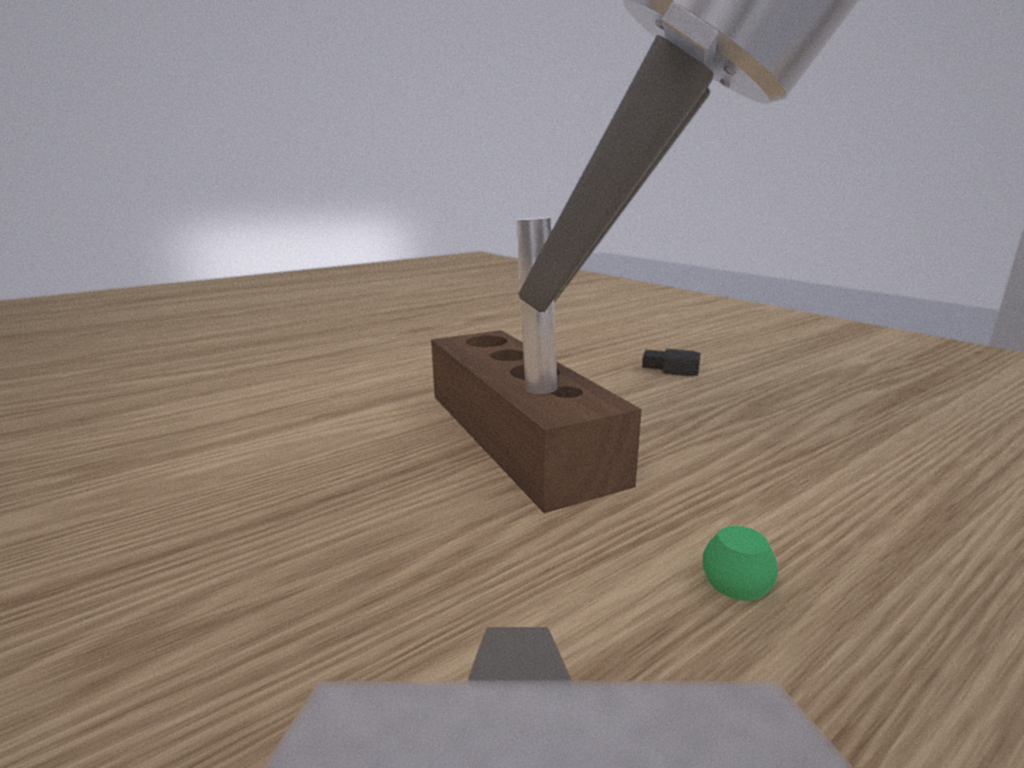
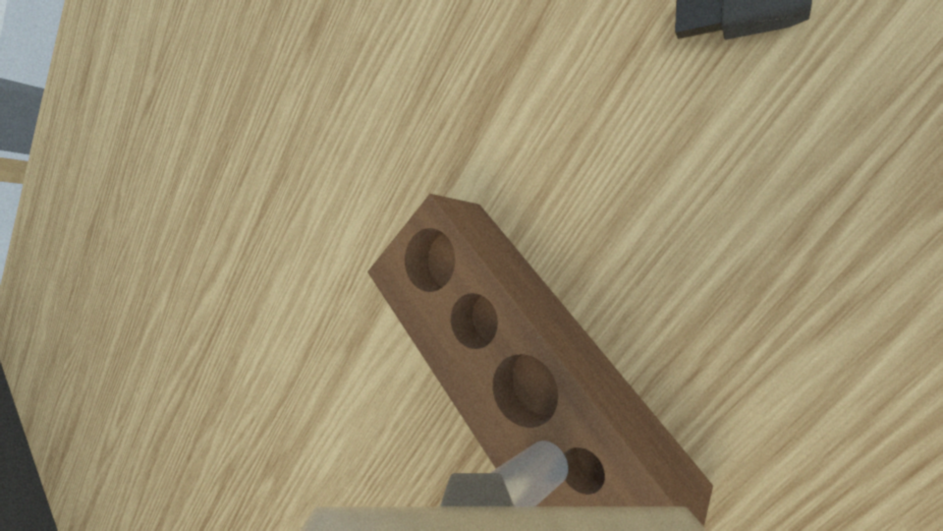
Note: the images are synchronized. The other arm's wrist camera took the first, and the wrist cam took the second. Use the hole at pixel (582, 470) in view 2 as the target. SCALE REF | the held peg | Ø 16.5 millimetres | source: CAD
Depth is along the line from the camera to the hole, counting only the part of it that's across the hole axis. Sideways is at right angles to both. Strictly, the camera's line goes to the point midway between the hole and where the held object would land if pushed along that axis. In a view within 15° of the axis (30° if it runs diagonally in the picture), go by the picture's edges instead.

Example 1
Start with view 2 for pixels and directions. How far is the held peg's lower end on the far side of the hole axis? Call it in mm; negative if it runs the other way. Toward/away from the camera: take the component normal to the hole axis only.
8.6
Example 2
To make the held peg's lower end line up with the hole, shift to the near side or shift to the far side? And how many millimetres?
near side, 8.6 mm
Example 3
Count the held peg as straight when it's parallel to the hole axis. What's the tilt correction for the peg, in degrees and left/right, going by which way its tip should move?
3° left
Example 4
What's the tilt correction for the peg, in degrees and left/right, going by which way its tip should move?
3° left
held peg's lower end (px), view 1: [541, 388]
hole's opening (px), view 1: [566, 391]
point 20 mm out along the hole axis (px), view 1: [567, 354]
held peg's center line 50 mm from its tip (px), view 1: [536, 292]
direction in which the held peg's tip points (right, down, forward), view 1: [0.06, 0.94, 0.33]
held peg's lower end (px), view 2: [547, 463]
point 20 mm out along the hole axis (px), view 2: [561, 493]
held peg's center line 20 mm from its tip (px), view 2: [521, 483]
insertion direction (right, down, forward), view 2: [0.54, 0.00, 0.84]
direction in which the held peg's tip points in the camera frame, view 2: [0.58, 0.01, 0.81]
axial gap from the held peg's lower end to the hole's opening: 0.6 mm
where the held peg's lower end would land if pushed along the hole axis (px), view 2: [548, 462]
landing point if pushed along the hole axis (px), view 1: [541, 389]
